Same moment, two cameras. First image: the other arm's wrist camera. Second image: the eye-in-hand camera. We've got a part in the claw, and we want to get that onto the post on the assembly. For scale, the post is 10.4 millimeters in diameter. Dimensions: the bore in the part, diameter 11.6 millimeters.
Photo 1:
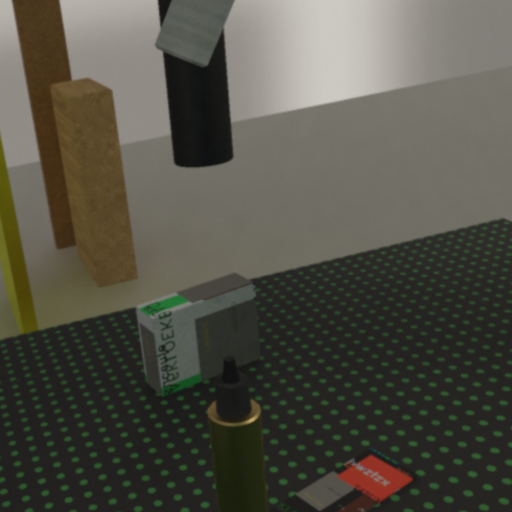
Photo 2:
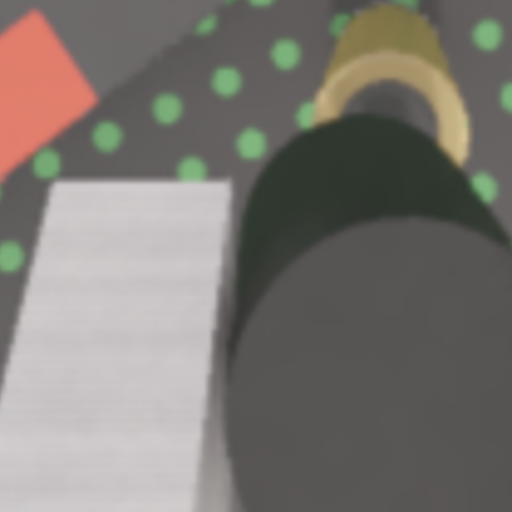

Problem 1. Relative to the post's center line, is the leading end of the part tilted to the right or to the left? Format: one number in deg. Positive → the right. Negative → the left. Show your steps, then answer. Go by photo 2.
Leading end at (361, 243)
30 mm back along its center line: (390, 350)
If it were straight, that would be at (353, 347)
The difference has a component of 36.9 px to the right
At about 21.13 px/mm, that's 36.9 / 21.13 = 1.7 mm
Its tail end leans asin(1.7 / 30) = 3° that way, so its leading end points to the left
Answer: -3
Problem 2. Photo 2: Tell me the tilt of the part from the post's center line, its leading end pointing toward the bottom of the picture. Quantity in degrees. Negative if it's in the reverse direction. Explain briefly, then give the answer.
Leading end at (361, 243)
30 mm back along its center line: (390, 350)
If it were straight, that would be at (353, 347)
The difference has a component of 2.4 px toward the bottom of the picture
At about 23.16 px/mm, that's 2.4 / 23.16 = 0.1 mm
Its tail end leans asin(0.1 / 30) = 0° that way
Answer: 0
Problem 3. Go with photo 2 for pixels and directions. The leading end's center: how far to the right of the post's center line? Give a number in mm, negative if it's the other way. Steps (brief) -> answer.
Leading end at (361, 243), post at (388, 156)
Gap along the axis ≈ 59.2 mm
Pushed straight on, it lands at (370, 135)
Its miss has a component of 17.9 px to the left
Scale that way ≈ 11.13 px/mm
Offset = 17.9 / 11.13 = 1.6 mm
Answer: -1.6
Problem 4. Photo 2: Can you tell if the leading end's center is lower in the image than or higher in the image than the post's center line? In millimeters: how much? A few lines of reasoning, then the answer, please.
Leading end at (361, 243), post at (388, 156)
Gap along the axis ≈ 59.2 mm
Pushed straight on, it lands at (370, 135)
Its miss has a component of 20.8 px toward the top of the picture
Scale that way ≈ 11.91 px/mm
Offset = 20.8 / 11.91 = 1.7 mm
Answer: 1.7 mm higher
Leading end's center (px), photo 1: (203, 160)
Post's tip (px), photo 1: (229, 358)
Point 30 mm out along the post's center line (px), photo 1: (220, 262)
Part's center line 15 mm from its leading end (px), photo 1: (198, 101)
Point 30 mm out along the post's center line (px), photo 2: (388, 205)
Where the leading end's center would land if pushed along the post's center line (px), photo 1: (222, 361)
